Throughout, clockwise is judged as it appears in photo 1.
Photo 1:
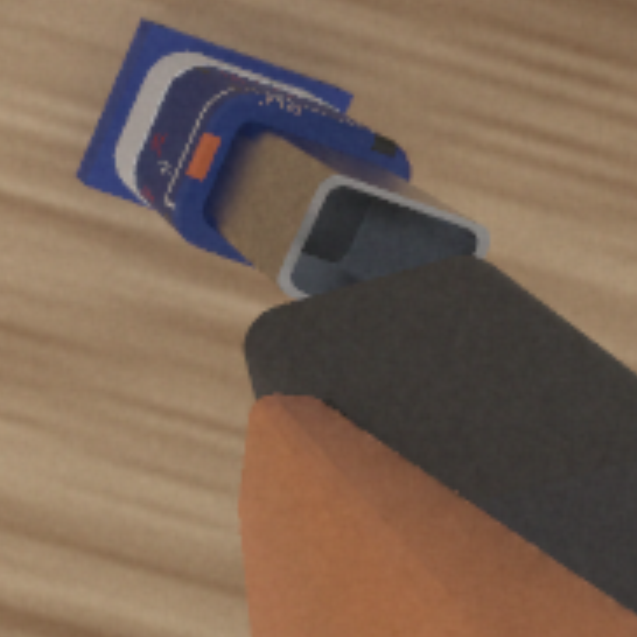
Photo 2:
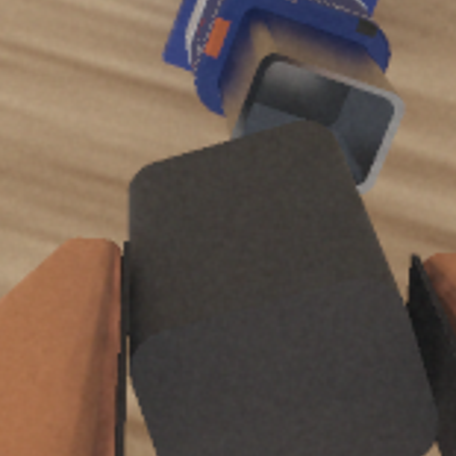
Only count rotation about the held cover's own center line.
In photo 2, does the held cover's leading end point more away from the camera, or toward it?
Away
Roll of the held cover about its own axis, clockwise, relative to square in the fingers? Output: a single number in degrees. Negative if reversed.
-19
